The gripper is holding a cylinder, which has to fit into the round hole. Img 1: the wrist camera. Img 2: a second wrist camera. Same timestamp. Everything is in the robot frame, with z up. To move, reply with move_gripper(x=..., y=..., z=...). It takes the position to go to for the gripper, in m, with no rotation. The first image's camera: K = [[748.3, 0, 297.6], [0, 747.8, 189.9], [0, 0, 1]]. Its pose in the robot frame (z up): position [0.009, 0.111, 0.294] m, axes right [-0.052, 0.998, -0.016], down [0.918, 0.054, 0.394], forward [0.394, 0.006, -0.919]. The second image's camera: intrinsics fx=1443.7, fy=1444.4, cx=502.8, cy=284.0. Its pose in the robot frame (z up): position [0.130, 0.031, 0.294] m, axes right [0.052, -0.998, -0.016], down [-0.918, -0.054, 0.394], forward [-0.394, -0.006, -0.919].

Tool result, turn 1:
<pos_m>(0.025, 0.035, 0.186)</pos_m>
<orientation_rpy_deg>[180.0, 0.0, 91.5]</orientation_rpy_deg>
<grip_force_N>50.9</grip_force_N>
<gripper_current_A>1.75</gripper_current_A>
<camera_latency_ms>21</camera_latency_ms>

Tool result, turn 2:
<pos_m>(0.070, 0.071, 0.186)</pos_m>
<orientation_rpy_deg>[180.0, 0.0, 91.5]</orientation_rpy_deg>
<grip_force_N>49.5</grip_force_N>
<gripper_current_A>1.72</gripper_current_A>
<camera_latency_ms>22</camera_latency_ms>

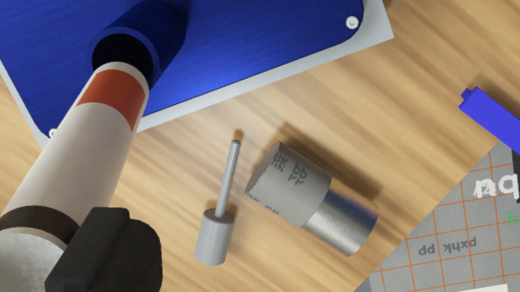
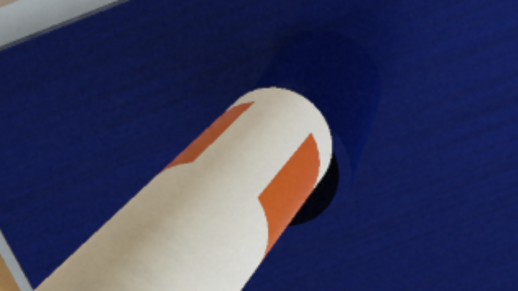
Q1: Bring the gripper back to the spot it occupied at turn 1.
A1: move_gripper(x=0.025, y=0.035, z=0.186)
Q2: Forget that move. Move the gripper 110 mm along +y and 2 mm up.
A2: move_gripper(x=0.070, y=0.181, z=0.188)
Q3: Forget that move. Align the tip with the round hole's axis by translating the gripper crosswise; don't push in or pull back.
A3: move_gripper(x=0.064, y=0.071, z=0.186)
